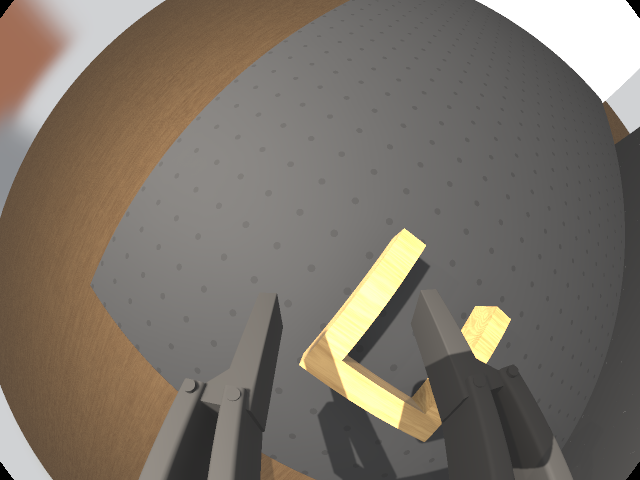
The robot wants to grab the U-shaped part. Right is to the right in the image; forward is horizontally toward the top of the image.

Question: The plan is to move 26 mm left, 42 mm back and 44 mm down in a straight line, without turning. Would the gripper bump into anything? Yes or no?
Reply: Yes
